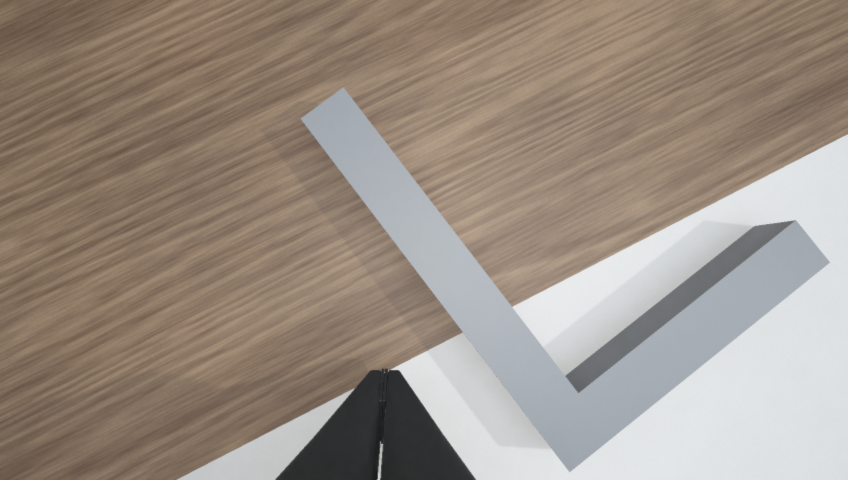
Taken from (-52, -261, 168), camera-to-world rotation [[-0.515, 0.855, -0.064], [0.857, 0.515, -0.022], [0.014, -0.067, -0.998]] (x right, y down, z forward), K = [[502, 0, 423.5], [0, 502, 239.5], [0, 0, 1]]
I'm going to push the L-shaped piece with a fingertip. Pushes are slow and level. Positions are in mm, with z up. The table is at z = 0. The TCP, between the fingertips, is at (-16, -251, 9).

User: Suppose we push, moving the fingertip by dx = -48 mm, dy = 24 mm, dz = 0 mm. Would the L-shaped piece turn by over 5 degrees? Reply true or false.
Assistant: false

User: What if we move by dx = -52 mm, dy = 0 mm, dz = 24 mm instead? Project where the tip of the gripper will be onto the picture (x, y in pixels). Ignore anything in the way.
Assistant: (480, 241)

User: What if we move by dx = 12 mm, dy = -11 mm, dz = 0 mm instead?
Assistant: (334, 404)
